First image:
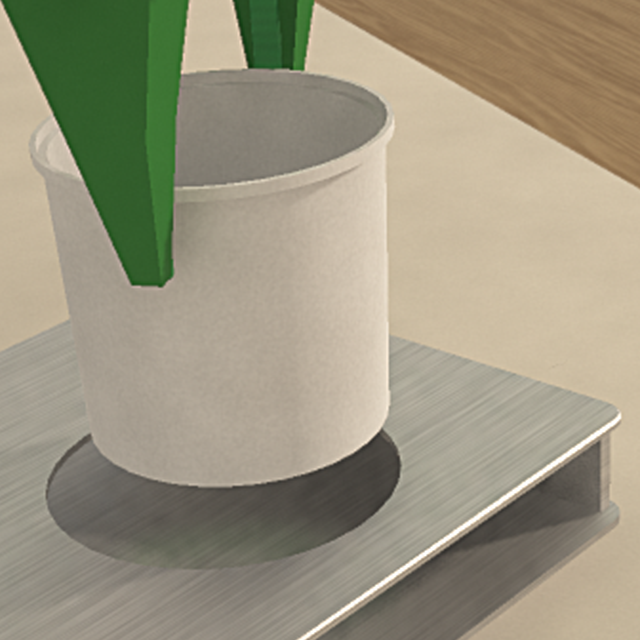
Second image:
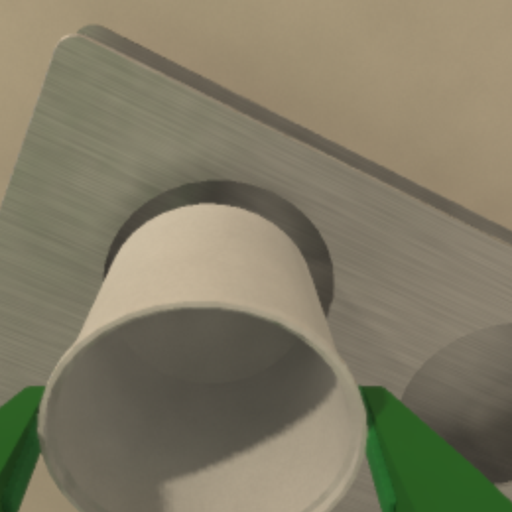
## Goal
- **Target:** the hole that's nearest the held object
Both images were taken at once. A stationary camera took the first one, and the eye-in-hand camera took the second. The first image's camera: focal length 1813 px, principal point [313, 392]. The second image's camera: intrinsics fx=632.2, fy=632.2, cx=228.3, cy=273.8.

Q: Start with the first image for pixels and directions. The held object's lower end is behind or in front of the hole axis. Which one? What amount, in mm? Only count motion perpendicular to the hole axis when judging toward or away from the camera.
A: 0.7 mm behind
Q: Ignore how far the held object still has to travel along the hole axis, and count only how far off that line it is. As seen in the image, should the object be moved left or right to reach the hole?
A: Left
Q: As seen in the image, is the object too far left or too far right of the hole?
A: Too far right
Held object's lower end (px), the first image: [239, 411]
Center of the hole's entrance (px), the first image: [223, 472]
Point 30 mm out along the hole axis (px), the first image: [207, 317]
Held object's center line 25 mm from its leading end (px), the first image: [226, 278]
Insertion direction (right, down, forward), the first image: [0.07, 0.89, 0.45]
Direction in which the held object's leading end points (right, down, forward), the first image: [0.07, 0.89, 0.45]
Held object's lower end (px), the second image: [210, 300]
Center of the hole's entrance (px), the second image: [218, 290]
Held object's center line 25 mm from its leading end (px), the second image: [207, 357]
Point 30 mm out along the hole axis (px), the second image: [217, 353]
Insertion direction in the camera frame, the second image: [0.00, -0.45, 0.89]
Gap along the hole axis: 11.4 mm
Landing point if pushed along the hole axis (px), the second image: [211, 279]
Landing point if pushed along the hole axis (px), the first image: [245, 468]
